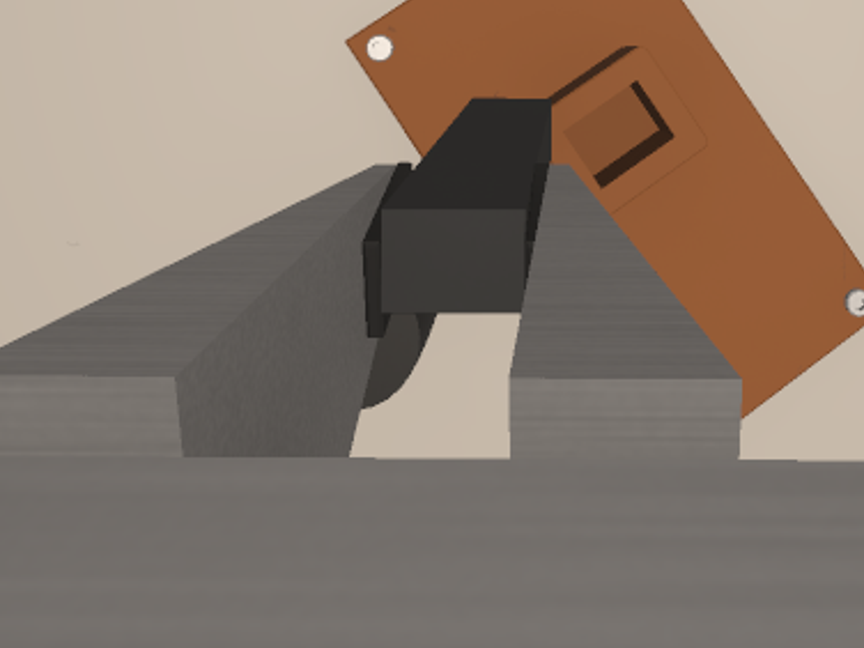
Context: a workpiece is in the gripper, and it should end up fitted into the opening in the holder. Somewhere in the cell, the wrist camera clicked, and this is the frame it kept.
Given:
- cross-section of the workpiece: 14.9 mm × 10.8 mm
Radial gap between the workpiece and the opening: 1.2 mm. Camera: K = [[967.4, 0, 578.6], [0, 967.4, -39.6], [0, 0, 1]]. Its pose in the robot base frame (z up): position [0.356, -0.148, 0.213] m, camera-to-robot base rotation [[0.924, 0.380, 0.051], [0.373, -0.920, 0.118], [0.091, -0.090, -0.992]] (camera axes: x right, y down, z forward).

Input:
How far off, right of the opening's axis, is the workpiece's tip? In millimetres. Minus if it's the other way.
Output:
-20.5
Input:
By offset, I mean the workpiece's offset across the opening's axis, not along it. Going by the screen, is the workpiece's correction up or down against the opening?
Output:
The correction is down on the screen.
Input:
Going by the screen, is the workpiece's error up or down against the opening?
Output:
The error is up on the screen.
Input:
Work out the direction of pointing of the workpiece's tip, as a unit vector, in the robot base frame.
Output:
[0.06, 0.12, -0.99]
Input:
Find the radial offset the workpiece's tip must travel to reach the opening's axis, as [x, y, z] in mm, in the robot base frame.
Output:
[19.6, 6.1, 0.0]
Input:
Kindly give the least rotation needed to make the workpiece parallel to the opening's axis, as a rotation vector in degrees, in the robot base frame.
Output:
[-7, 3, 0]
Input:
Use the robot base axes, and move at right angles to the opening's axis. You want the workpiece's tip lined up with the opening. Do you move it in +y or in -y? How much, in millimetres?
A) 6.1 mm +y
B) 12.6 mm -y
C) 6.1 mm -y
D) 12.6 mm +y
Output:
A
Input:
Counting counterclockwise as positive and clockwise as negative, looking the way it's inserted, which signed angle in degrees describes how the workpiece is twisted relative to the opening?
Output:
-34°
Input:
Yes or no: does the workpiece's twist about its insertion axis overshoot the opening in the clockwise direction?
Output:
Yes
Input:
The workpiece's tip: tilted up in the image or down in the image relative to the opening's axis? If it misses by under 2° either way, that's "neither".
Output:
up
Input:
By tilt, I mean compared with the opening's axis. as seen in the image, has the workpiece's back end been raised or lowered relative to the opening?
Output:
it's been lowered.
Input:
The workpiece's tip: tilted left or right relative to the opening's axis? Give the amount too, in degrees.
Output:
6° right
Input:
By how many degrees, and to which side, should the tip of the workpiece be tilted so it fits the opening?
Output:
6° to the left
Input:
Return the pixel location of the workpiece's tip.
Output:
(511, 126)
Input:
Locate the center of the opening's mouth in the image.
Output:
(619, 134)
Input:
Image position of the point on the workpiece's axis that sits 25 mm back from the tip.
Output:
(500, 153)
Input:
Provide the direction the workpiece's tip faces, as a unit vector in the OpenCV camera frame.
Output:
[0.01, 0.00, 1.00]
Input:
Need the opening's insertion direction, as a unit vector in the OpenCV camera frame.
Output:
[-0.09, 0.09, 0.99]
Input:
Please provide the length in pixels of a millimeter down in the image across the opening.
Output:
5.3
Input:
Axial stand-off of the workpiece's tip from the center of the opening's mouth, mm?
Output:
Hard to tell from nearly end-on: probably 0 to 15 mm. A side view would help.
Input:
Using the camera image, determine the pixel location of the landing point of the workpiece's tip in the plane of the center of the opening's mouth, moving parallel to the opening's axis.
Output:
(511, 126)
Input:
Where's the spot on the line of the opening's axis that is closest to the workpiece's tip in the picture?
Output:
(620, 134)
